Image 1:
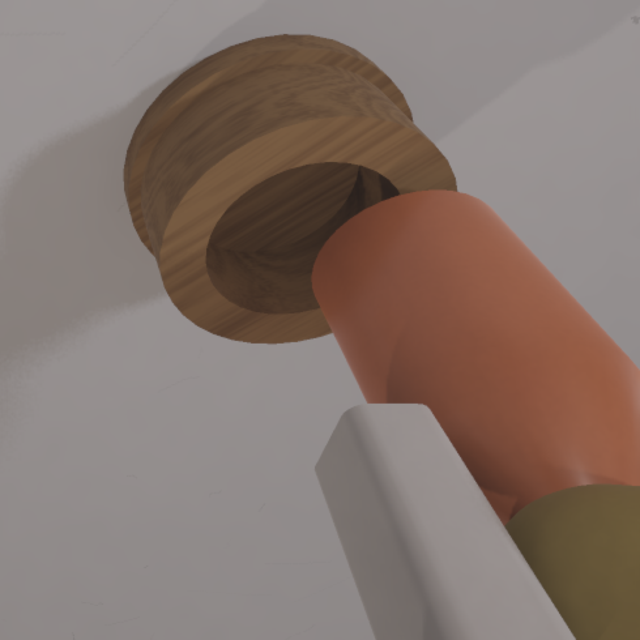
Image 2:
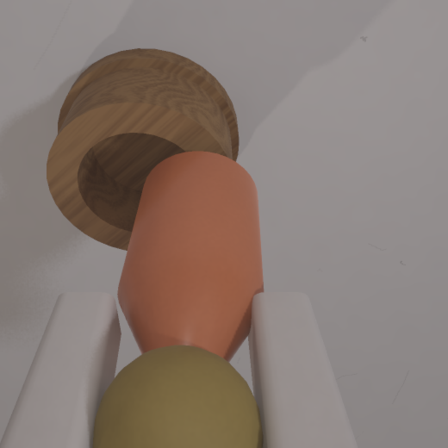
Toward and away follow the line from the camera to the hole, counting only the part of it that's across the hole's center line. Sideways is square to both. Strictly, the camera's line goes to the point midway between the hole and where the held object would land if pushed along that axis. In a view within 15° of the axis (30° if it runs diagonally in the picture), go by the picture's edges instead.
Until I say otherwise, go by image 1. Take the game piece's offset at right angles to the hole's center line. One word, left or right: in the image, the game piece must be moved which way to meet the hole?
left
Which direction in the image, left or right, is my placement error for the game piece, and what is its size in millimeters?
Right, 9.8 mm
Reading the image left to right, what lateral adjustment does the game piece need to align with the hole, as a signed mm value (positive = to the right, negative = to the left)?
-9.8 mm
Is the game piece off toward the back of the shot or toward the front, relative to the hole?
Toward the back
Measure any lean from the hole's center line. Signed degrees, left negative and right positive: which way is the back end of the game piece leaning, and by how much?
-2°
